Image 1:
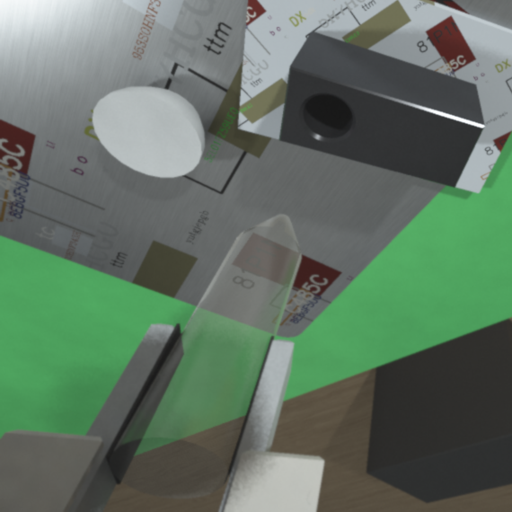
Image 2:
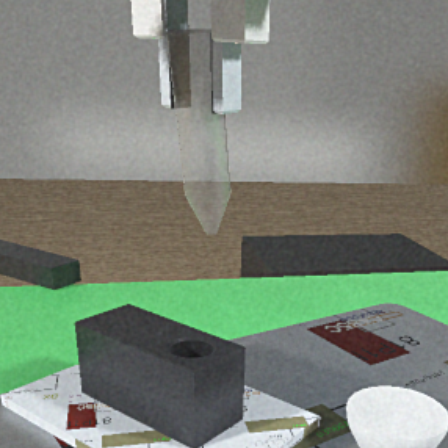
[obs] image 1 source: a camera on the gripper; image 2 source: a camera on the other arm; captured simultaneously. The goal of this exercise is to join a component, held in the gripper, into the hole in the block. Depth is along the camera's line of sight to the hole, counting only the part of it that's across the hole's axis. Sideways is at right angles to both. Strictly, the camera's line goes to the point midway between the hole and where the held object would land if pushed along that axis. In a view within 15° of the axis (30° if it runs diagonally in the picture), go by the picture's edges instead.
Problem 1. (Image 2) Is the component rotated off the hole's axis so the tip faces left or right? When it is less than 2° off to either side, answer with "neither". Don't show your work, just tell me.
Right

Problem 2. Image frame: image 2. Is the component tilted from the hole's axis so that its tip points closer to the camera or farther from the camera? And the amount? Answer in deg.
7° farther

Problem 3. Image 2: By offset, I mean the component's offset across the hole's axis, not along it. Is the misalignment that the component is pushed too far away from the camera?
Yes

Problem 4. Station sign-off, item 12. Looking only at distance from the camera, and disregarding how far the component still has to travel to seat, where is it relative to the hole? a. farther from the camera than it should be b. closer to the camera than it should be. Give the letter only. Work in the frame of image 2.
a
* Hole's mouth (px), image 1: [327, 118]
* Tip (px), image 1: [282, 220]
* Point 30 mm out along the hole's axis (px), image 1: [312, 159]
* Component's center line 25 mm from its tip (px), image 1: [260, 269]
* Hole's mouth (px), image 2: [191, 346]
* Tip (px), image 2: [211, 232]
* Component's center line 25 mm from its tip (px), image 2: [206, 176]
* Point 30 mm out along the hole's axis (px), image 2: [191, 287]
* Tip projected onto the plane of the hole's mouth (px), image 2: [210, 342]
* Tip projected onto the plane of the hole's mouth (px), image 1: [315, 135]

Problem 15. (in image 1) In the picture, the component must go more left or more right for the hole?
More right
